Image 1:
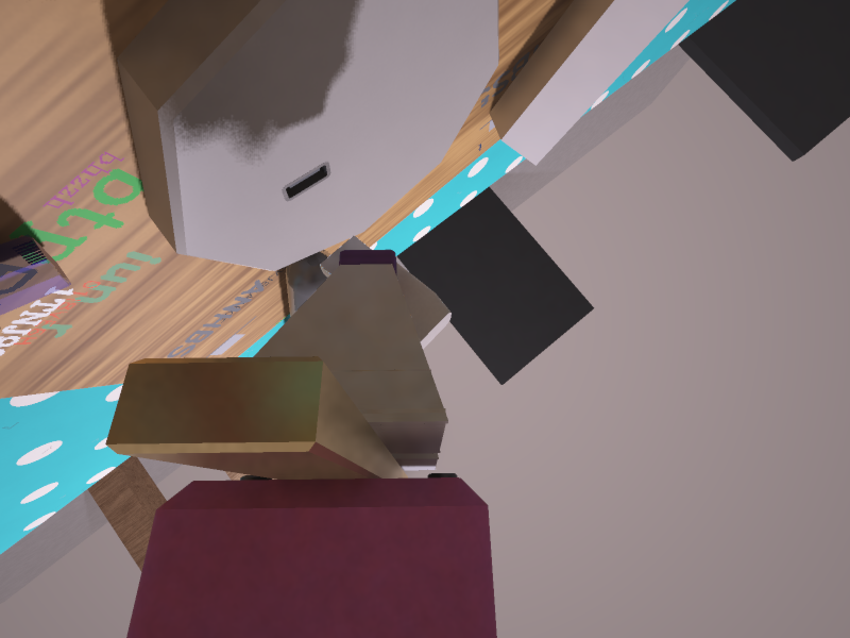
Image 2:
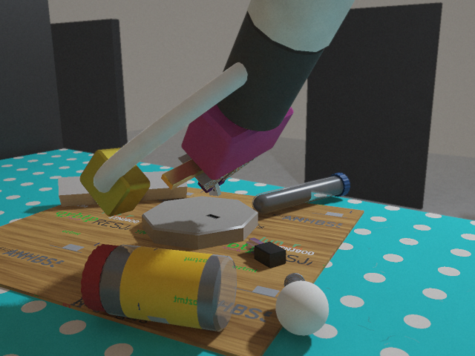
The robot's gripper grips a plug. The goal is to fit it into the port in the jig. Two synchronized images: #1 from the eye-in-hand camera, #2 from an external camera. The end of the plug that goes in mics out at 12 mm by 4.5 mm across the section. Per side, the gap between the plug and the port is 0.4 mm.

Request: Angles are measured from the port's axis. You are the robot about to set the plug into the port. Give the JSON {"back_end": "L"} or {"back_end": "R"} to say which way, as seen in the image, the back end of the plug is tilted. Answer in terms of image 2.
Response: {"back_end": "L"}

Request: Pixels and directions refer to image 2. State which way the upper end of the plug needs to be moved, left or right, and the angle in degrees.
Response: Right, 15 degrees

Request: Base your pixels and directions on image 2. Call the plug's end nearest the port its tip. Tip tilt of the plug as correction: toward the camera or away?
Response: As correction, the tip should be tilted 3° toward the camera.

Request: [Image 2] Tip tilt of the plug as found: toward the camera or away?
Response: As found, the tip is tilted 3° away from the camera.

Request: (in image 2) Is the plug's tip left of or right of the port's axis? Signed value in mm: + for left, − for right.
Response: -2.6

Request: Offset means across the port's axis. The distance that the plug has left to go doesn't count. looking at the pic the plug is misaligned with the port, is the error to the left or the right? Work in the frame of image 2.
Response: to the right

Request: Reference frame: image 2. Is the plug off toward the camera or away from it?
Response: toward
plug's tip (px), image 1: (338, 254)
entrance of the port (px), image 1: (307, 181)
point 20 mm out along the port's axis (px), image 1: (351, 237)
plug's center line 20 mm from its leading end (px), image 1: (394, 300)
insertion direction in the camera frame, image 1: [-0.62, -0.77, 0.11]
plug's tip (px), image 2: (215, 194)
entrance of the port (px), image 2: (213, 216)
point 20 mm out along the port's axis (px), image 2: (212, 195)
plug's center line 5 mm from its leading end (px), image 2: (213, 189)
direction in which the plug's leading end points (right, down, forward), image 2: [0.26, 0.92, 0.30]
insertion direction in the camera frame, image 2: [0.01, 0.97, 0.25]
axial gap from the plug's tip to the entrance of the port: 22.6 mm
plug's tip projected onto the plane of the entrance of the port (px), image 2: (216, 218)
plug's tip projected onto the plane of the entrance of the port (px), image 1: (286, 188)

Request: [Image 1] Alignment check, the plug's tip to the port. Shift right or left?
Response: right

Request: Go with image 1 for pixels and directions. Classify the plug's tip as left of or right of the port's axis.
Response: left

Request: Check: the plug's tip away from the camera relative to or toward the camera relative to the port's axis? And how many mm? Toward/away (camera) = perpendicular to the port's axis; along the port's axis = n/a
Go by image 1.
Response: toward, 3.4 mm

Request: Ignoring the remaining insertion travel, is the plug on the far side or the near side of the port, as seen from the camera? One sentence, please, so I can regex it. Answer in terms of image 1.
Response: It is on the near side.
